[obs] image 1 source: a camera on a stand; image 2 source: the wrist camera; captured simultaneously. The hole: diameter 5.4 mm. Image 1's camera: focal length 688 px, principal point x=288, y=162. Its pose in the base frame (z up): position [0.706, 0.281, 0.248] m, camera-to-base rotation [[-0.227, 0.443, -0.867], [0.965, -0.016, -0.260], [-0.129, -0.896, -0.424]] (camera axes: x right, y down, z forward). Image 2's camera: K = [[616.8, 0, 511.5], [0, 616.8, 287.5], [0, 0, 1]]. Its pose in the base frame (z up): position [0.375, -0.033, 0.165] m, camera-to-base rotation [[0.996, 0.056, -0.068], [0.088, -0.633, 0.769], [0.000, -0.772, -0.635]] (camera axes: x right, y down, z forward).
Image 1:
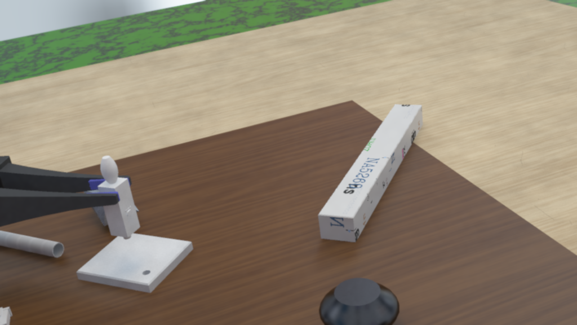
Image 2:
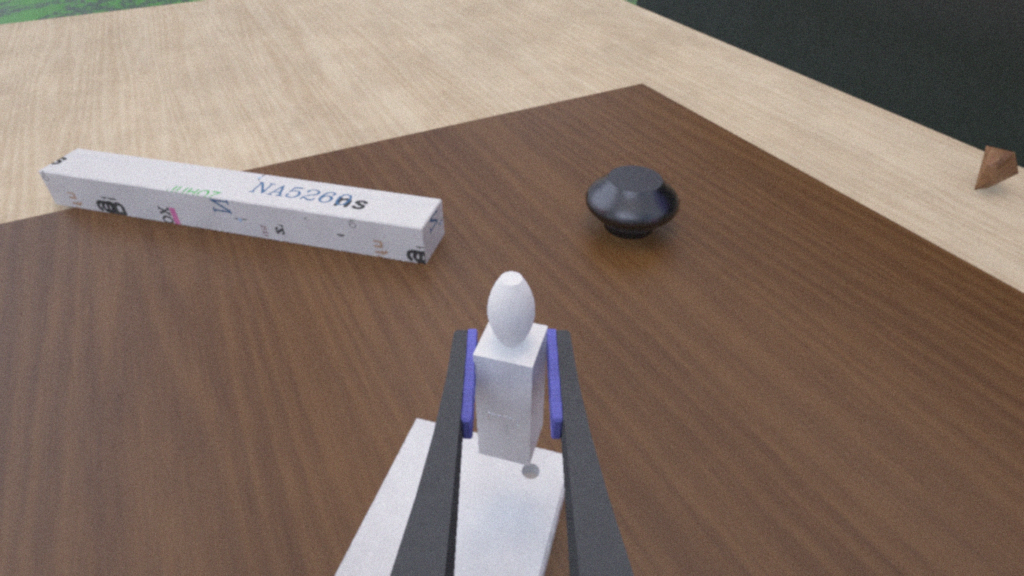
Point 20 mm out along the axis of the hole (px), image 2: x=532, y=429
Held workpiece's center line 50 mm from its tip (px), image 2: x=511, y=305
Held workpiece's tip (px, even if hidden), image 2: x=511, y=449
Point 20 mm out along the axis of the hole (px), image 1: x=139, y=246
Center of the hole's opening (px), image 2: x=530, y=471
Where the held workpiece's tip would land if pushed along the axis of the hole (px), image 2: x=511, y=499
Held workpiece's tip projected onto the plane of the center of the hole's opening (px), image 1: x=135, y=267
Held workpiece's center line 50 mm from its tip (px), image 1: x=108, y=168
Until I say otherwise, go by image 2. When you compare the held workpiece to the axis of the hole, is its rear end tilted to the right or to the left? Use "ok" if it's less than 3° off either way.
ok
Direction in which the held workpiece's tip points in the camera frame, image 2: [0.00, 0.77, 0.64]
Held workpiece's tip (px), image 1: x=127, y=237
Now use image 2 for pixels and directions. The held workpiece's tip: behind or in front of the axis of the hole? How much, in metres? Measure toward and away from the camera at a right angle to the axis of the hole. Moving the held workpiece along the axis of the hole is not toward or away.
In front, 0.010 m
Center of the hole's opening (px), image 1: x=146, y=272
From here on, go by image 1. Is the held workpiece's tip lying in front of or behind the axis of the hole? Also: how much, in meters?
Behind, 0.009 m
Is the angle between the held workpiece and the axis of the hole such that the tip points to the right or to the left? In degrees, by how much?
0.0°
